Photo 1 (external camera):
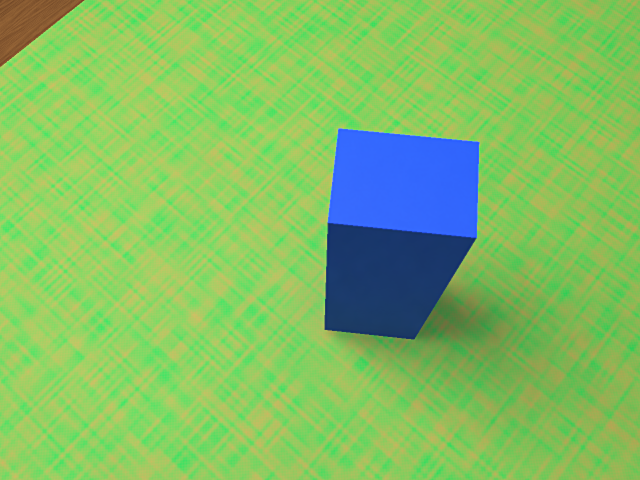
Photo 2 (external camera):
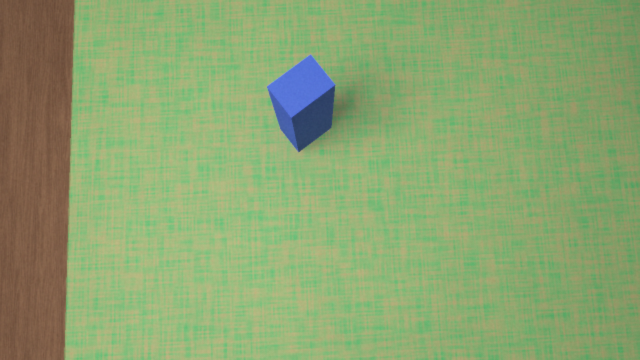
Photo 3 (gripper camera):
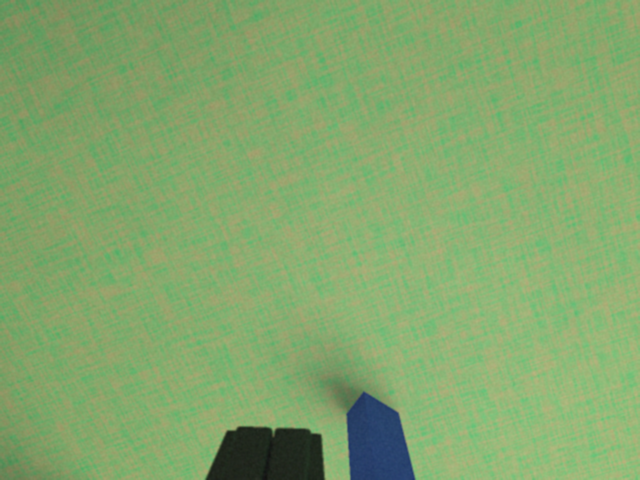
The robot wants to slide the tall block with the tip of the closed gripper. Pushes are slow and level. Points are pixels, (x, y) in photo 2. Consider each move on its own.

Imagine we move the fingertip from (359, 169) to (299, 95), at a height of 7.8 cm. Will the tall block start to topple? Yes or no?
Yes

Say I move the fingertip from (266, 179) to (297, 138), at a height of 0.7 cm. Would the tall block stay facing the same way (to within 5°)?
Yes
